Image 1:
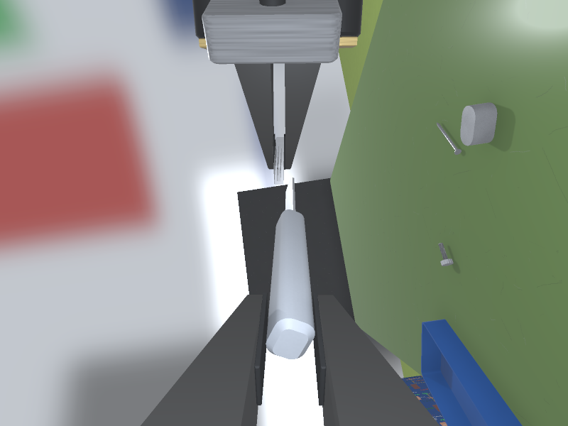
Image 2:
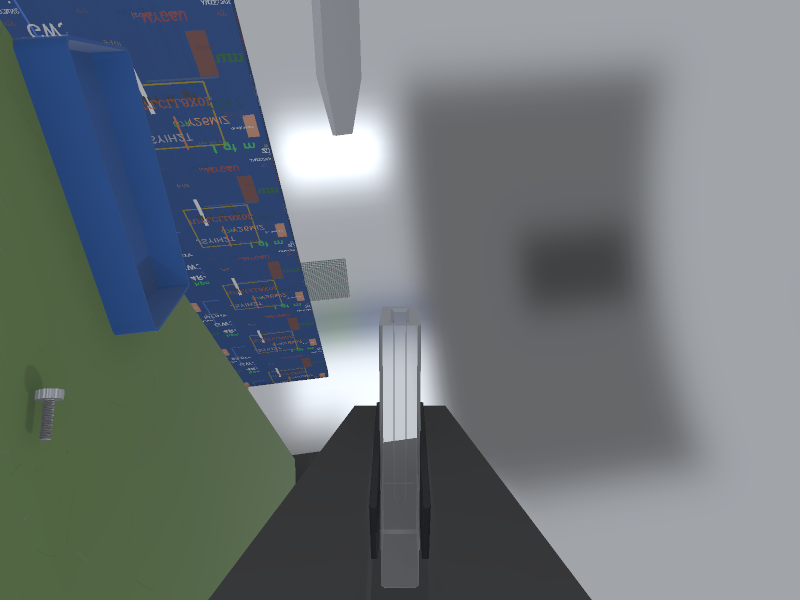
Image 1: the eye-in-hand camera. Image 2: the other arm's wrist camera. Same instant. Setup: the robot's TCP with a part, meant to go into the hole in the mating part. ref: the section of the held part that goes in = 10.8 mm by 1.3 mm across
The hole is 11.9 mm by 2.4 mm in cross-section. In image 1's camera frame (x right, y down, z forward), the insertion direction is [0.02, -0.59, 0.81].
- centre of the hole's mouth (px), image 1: (278, 175)
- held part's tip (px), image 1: (290, 181)
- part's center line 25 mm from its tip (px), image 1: (290, 193)
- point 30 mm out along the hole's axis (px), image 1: (277, 196)
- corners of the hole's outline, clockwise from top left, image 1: (277, 168), (280, 168), (280, 181), (277, 181)
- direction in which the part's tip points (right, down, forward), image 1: [0.02, -0.40, 0.92]
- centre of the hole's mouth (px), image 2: (399, 315)
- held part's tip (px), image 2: (342, 134)
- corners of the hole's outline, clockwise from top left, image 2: (394, 309), (405, 309), (406, 322), (393, 322)
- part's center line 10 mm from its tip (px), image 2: (339, 61)
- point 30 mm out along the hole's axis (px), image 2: (399, 153)
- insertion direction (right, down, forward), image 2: [0.00, 0.98, 0.18]
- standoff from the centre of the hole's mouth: 31 mm
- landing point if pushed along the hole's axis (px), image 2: (347, 332)
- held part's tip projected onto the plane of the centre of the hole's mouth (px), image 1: (290, 159)
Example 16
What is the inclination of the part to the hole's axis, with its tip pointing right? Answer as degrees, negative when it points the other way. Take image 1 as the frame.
0
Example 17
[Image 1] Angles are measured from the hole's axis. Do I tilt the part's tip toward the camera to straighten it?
Yes.
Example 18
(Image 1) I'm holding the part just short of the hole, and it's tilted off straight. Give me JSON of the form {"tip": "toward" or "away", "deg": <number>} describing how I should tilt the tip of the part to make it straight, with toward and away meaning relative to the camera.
{"tip": "toward", "deg": 13}
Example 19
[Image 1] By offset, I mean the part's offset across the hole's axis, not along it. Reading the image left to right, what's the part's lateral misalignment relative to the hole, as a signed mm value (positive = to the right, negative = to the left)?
+8 mm
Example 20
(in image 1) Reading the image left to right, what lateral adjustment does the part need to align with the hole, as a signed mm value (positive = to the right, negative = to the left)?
-8 mm
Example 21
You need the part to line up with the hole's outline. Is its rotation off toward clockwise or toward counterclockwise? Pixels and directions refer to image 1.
It's off toward clockwise.
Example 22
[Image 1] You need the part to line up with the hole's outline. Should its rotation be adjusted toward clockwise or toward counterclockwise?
It should be adjusted toward counterclockwise.
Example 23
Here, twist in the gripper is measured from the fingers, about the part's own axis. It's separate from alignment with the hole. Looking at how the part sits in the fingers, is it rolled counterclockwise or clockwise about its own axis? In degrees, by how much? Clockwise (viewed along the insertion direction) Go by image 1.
24 degrees clockwise
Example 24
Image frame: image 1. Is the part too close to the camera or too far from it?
Too close
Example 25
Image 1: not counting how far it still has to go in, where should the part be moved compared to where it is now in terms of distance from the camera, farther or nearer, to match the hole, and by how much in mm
farther, 13 mm
